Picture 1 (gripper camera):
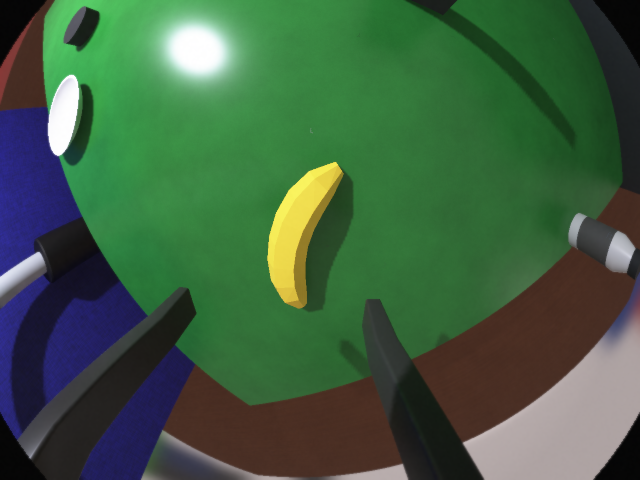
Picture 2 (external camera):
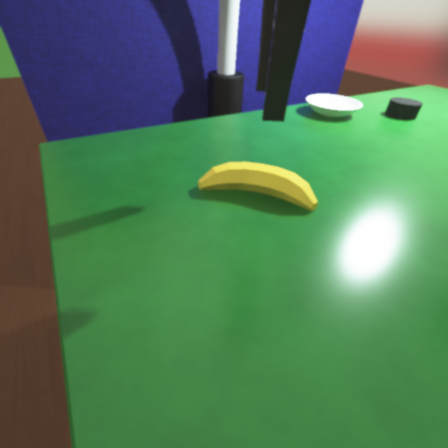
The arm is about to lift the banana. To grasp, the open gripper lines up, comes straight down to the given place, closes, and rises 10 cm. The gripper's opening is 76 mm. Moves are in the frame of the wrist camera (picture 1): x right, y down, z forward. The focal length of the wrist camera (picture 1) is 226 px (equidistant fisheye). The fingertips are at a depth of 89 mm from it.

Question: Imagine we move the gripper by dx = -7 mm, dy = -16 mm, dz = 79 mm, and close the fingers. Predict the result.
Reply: It's held firmly, and lifts cleanly.

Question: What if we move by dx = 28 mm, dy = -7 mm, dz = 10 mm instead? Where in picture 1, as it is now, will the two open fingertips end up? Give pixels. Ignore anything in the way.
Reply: (254, 285) and (417, 288)

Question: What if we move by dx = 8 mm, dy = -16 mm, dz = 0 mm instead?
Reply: (205, 267) and (385, 274)

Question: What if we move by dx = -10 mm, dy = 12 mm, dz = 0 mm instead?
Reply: (179, 322) and (339, 340)

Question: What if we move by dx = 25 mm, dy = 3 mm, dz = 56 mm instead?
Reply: (269, 287) and (384, 289)

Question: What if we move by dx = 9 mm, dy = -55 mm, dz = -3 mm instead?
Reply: (206, 178) and (388, 177)

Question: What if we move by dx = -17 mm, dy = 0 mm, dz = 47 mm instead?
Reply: (207, 282) and (321, 289)
